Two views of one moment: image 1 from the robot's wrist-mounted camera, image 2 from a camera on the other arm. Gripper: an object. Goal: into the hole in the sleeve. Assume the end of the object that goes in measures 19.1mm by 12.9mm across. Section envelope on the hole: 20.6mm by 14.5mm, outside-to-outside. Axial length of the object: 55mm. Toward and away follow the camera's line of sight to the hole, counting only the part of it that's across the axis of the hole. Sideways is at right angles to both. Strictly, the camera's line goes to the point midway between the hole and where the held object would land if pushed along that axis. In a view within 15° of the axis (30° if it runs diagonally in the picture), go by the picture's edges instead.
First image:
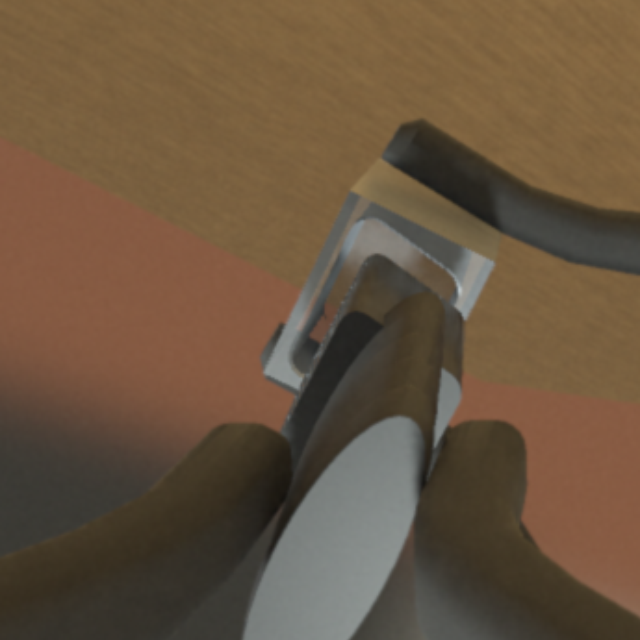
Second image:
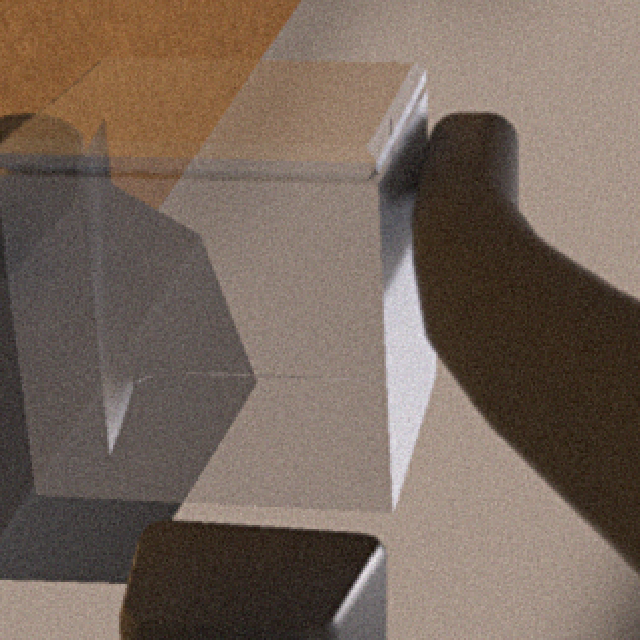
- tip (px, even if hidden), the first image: [385, 349]
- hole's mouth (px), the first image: [377, 318]
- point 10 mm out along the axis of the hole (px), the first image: [365, 342]
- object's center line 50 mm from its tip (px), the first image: [338, 535]
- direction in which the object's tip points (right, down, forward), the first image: [-0.08, -0.29, 0.95]
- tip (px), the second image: [245, 573]
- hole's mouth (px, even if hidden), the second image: [250, 430]
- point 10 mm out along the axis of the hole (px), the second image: [259, 548]
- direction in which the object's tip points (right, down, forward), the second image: [0.02, -0.96, -0.26]
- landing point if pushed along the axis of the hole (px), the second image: [235, 447]
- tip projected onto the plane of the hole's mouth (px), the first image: [397, 324]
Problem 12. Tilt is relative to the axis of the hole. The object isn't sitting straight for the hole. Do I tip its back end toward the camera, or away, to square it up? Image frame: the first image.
Away
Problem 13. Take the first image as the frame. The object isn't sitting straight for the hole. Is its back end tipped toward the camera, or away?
Toward
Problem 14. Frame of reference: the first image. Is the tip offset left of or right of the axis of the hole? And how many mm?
right, 2.3 mm
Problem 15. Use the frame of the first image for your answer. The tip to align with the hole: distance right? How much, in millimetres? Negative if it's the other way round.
-2.3
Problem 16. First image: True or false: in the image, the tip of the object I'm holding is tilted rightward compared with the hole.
False
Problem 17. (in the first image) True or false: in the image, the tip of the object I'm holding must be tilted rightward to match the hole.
True
